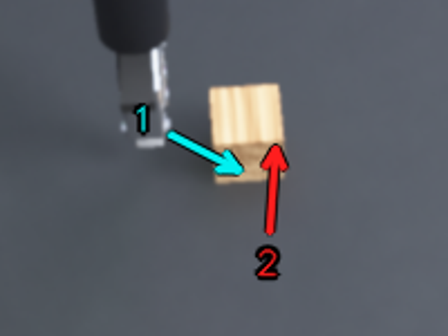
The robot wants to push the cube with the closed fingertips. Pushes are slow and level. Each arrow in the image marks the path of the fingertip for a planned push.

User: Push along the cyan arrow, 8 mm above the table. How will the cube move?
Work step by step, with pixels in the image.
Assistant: The push goes from (170, 134) to (238, 169).
In the image, it goes mostly right.
The center of mass is at (246, 134). Projected to the push's height, it's at (247, 142).
The push's line passes below the center of mass.
Pushing right, below the center of mass, turns it counterclockwise.
Answer: It slides, and turns counterclockwise by about 30° (seen from above).
